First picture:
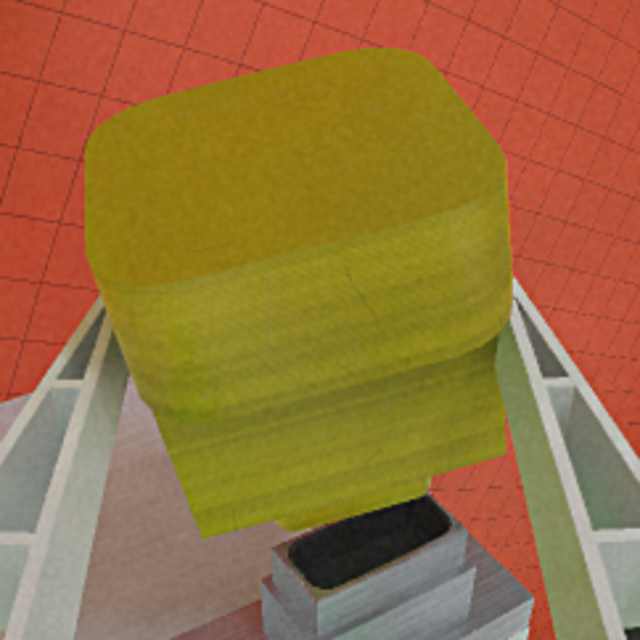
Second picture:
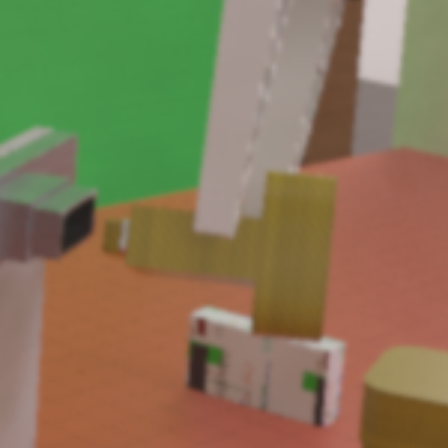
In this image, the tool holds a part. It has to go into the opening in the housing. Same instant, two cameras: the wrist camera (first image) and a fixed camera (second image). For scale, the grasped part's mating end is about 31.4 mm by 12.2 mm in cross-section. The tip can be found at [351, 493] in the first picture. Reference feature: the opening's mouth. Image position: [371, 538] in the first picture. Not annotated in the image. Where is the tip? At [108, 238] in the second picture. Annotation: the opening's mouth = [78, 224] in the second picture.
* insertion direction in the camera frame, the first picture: [-0.01, 0.84, 0.54]
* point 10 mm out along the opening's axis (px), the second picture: [105, 228]
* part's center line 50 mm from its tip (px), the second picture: [249, 253]
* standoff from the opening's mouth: 0.0105 m
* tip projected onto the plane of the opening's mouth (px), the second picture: [80, 234]
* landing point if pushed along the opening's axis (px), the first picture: [349, 530]
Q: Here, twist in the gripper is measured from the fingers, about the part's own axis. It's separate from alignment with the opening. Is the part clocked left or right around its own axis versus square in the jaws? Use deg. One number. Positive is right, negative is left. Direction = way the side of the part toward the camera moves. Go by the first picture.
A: 12
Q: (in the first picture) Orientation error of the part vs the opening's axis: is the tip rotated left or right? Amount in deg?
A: right, 9 degrees
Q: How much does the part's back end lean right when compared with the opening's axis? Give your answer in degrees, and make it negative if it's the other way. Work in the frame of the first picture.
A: -9
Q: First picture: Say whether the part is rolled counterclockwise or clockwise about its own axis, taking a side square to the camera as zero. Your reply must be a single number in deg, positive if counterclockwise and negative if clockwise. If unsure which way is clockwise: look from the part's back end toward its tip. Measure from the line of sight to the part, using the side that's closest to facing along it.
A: 4
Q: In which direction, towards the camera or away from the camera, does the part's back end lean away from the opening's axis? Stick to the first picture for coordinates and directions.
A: towards
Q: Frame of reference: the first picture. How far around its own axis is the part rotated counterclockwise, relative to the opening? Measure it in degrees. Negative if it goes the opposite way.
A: -20
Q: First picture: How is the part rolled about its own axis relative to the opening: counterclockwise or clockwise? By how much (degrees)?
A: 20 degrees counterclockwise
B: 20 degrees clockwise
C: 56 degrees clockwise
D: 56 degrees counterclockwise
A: B
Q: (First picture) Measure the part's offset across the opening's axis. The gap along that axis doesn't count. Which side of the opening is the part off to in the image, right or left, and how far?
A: Left, 4.4 mm
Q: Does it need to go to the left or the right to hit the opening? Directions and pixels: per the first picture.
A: right
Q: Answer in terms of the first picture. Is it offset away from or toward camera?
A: Away
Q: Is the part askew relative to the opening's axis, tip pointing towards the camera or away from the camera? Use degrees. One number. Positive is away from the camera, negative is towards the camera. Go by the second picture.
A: -10
